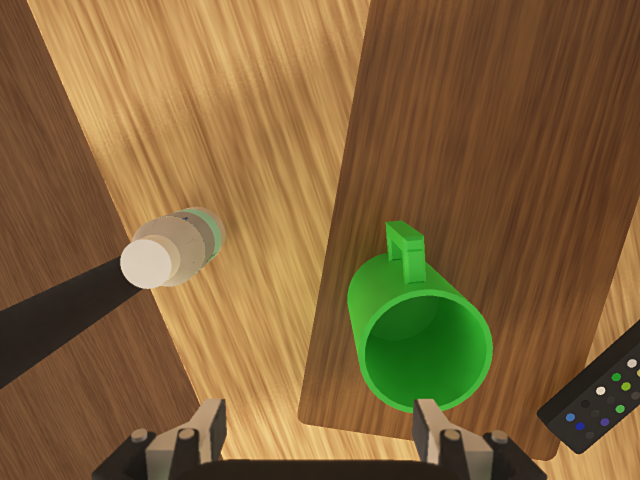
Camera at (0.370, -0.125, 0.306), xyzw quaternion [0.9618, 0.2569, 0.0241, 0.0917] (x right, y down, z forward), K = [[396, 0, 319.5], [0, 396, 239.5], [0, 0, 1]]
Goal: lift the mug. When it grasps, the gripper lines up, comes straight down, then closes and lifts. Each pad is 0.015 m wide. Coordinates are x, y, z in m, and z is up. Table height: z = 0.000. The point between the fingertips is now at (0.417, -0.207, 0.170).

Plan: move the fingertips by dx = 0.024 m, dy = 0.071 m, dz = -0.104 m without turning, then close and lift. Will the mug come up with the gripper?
Yes.

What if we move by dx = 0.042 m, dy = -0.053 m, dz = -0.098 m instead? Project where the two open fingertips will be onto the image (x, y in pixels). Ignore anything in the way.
(280, 414) and (388, 414)

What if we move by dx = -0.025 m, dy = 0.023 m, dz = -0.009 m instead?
(200, 326) and (382, 327)

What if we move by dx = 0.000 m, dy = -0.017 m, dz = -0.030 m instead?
(224, 405) and (377, 406)

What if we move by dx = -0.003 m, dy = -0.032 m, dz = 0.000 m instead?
(181, 476) and (361, 477)

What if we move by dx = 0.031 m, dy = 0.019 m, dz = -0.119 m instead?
(321, 305) and (426, 305)

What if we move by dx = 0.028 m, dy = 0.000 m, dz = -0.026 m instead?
(294, 408) and (451, 408)

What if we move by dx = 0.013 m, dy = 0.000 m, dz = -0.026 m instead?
(264, 393) and (423, 393)
